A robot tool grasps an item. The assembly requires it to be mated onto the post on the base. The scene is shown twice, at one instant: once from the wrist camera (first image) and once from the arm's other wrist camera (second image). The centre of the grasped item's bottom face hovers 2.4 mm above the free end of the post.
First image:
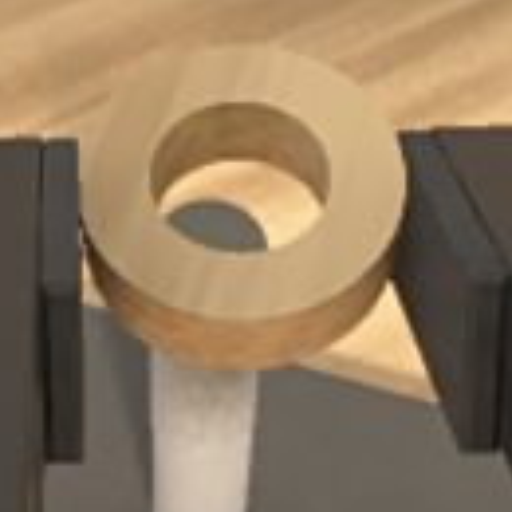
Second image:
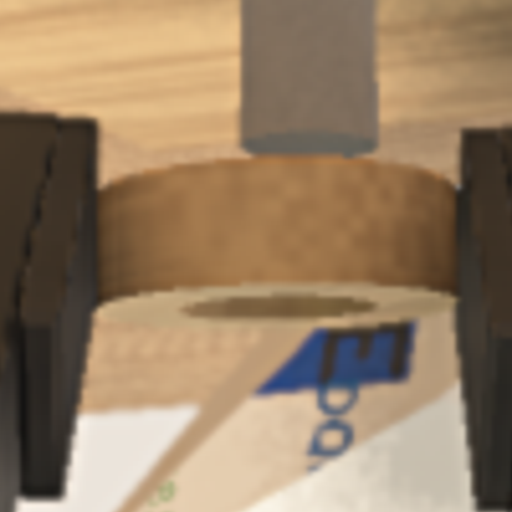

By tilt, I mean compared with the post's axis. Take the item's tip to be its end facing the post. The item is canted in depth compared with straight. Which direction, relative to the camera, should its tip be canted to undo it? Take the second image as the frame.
Away from the camera
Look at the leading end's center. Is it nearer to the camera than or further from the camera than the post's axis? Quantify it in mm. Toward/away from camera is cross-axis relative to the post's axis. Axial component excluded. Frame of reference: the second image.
nearer, 0.2 mm
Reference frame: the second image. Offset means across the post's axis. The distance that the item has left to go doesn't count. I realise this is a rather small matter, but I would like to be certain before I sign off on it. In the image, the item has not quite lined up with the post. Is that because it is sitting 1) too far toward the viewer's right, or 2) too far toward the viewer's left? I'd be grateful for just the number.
2
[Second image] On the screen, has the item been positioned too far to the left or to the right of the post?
It has been positioned too far to the left.
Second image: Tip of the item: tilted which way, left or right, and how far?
2° to the left
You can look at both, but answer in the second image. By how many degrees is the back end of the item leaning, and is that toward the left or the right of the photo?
2°, toward the right.
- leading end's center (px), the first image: (239, 232)
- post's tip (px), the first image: (209, 249)
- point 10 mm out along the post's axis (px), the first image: (212, 166)
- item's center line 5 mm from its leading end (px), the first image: (239, 189)
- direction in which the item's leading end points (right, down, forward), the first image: [0.07, 0.57, 0.82]
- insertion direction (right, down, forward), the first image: [0.05, 0.55, 0.84]
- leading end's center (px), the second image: (275, 189)
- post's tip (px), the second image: (308, 146)
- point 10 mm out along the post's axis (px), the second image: (308, 328)
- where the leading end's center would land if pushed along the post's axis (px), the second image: (275, 145)
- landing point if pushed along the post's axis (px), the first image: (238, 251)
